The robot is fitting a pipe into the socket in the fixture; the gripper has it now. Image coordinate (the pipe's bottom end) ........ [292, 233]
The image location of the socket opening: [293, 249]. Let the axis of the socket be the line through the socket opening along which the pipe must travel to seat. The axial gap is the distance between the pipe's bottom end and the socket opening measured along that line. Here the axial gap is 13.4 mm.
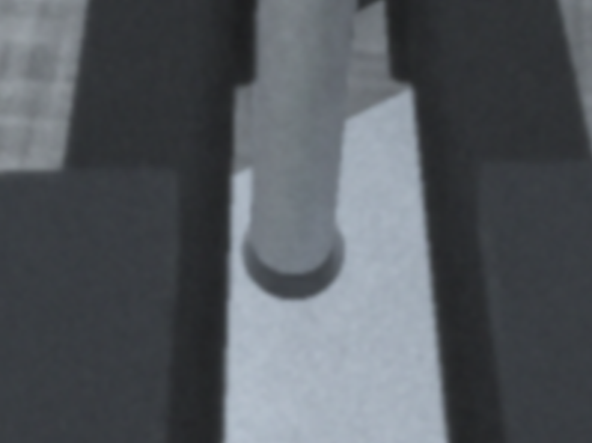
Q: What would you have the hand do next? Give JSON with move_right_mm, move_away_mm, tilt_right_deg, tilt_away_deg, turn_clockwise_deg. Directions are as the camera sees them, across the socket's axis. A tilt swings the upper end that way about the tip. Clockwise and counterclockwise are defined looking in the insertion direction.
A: {"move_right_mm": 0.0, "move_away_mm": 4.0, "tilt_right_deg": -2, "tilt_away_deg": -1, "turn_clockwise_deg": 0}
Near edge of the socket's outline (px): [295, 300]
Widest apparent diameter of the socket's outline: 104 px
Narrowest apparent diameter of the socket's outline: 100 px
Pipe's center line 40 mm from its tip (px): [303, 33]
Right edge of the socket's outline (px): [345, 247]
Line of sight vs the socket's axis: 23 degrees
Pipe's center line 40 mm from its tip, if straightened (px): [283, 38]
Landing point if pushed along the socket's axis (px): [294, 285]
